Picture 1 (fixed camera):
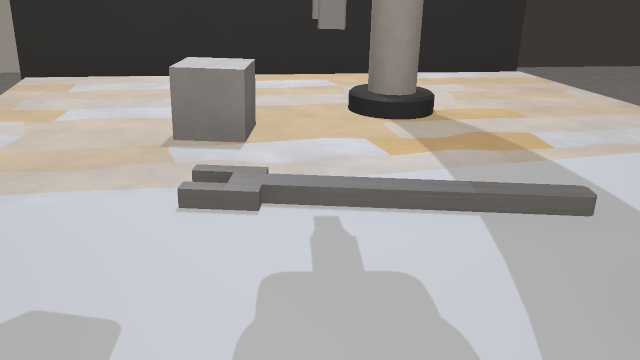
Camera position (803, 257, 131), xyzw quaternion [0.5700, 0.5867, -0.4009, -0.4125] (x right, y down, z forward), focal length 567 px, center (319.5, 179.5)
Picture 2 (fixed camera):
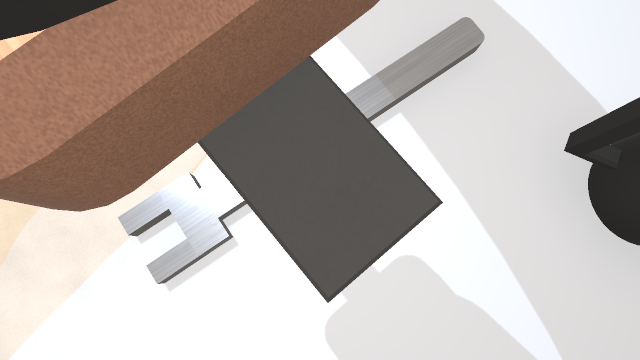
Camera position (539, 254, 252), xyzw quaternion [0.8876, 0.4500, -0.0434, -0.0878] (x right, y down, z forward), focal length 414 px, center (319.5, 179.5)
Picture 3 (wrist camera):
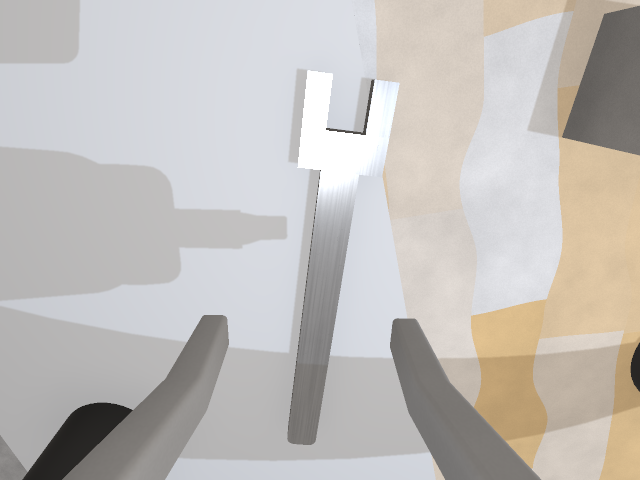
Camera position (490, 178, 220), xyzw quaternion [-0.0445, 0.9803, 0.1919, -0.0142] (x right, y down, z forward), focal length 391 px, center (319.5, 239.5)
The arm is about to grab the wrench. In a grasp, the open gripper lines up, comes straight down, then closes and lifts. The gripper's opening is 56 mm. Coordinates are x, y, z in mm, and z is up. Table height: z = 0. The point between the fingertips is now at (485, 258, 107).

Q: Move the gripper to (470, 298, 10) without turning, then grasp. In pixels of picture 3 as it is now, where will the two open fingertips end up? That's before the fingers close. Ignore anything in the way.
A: (285, 293) and (376, 294)

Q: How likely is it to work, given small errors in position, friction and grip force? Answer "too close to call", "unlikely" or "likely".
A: likely
